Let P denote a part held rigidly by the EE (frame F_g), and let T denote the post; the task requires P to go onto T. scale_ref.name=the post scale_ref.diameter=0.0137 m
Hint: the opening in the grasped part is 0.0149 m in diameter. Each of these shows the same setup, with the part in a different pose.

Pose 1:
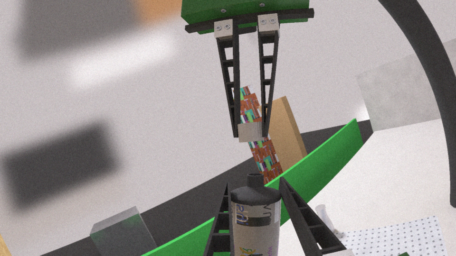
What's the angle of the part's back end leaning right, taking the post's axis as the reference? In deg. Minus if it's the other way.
-4
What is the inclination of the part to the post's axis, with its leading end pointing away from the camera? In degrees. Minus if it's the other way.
-1

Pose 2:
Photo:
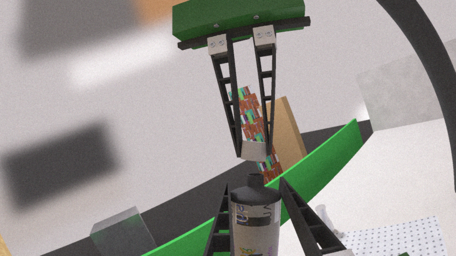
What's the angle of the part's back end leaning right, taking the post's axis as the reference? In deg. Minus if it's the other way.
7
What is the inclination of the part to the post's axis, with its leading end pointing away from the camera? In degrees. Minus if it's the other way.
-1

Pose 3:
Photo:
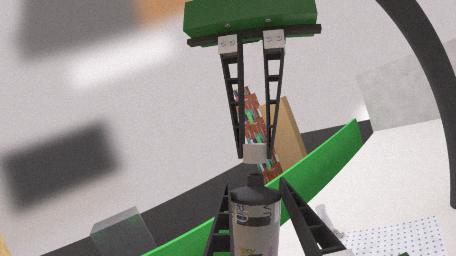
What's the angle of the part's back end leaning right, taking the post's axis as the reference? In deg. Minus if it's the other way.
0
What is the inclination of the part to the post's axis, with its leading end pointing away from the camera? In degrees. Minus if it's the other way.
0

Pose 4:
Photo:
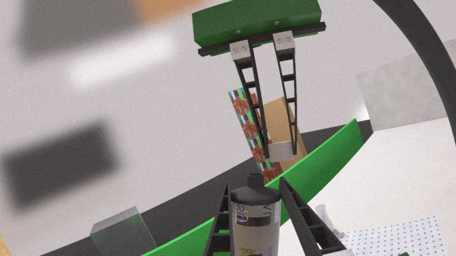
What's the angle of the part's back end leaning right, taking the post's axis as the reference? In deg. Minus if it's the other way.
-7
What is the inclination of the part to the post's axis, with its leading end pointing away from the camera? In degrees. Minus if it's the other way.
-1

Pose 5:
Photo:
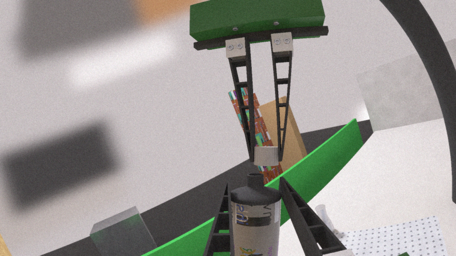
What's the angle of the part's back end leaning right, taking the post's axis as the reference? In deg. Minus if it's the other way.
2
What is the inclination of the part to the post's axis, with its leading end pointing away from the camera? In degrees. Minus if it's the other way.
-1

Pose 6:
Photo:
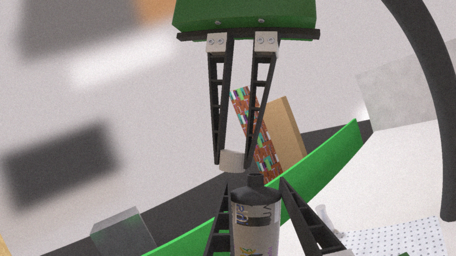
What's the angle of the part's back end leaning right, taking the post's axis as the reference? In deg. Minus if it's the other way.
6
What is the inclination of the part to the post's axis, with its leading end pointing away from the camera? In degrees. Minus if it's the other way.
3

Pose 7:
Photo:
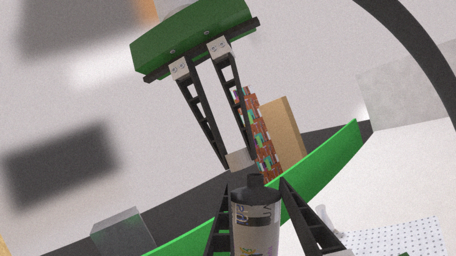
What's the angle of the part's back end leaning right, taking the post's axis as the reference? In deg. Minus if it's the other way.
-21
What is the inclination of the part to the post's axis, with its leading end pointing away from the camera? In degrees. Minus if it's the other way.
-3

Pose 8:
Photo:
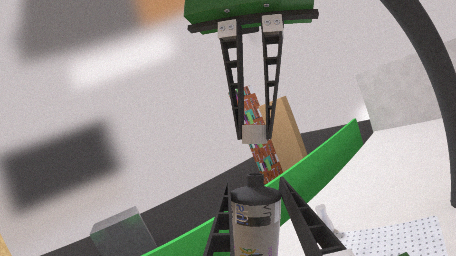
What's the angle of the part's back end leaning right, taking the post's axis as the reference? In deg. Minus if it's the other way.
0
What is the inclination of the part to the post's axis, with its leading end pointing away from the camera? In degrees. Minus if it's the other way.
0
